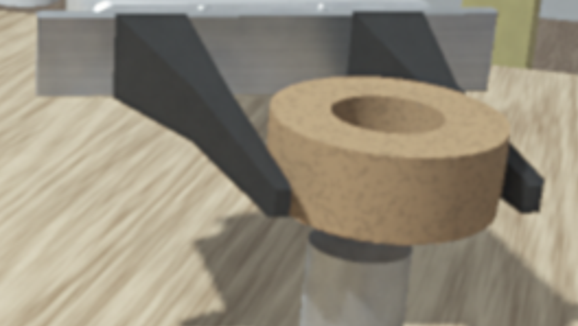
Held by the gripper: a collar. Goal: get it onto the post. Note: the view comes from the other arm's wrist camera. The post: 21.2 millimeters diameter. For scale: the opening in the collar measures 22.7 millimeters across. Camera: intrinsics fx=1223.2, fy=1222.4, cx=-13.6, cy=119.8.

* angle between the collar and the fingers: 93 deg
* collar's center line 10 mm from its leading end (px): (382, 151)
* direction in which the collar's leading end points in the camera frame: [0.00, 0.94, 0.35]
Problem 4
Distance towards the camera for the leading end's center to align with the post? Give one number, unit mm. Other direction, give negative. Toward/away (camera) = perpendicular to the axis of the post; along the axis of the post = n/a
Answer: 2.8
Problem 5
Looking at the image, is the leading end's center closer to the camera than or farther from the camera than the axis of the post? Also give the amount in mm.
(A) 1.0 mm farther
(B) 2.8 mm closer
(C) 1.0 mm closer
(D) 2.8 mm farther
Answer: D
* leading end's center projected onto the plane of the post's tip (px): (372, 239)
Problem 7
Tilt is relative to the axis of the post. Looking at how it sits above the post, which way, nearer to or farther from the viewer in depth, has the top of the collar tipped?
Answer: Toward the viewer
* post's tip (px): (359, 242)
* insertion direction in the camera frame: [0.00, 0.95, 0.31]
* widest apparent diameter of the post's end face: 105 px
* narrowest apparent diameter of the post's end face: 39 px
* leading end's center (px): (377, 195)
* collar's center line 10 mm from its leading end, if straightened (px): (382, 150)
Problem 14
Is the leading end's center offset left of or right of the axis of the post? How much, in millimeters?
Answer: 2.5 mm right
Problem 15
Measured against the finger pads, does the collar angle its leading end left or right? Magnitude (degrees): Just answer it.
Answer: 0 deg
